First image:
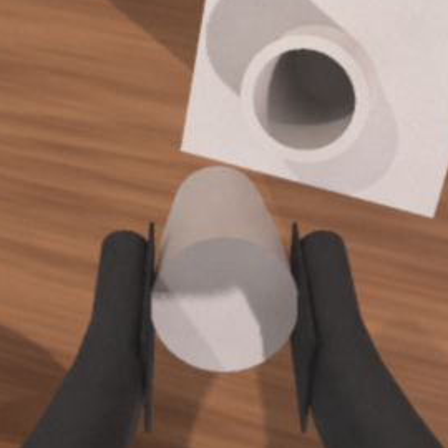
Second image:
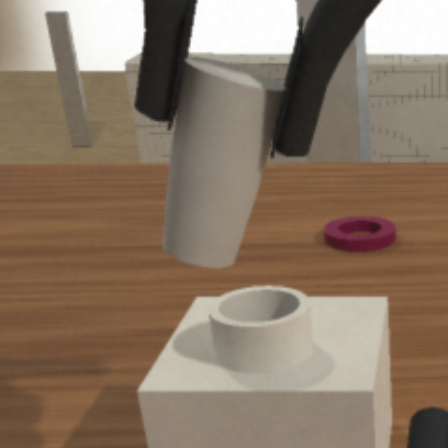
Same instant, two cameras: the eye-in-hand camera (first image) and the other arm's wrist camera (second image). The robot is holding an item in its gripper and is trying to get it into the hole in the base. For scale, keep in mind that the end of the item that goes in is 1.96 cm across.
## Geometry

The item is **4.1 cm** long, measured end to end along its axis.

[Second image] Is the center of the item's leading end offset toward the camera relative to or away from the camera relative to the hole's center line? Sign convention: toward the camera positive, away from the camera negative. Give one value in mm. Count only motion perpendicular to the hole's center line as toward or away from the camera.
15.1
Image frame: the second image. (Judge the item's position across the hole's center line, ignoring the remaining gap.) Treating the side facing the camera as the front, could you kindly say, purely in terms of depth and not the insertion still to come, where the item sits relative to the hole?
In front of it
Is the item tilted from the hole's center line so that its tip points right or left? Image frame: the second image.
left
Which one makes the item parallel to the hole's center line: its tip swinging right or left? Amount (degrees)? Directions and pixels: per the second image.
right, 17.8 degrees
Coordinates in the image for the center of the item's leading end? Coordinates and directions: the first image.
[217, 207]
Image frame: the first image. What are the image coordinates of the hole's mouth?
[303, 100]
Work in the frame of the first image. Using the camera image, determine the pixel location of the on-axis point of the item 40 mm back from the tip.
[224, 303]
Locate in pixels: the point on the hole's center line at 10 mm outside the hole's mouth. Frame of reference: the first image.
[292, 112]
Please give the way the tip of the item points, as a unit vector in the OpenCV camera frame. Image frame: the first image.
[0.00, -0.31, 0.95]
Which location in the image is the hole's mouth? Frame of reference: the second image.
[259, 305]
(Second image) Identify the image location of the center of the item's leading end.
[198, 252]
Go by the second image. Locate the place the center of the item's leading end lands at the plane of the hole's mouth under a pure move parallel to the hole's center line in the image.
[210, 335]
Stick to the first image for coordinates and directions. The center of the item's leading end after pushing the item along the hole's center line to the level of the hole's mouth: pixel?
[246, 173]
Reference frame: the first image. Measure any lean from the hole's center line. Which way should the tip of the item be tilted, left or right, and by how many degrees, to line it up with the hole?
Right, 17.8 degrees
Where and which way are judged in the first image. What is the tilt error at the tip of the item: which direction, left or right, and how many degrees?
Left, 17.8°
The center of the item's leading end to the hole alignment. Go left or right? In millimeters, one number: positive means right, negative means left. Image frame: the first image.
11.1
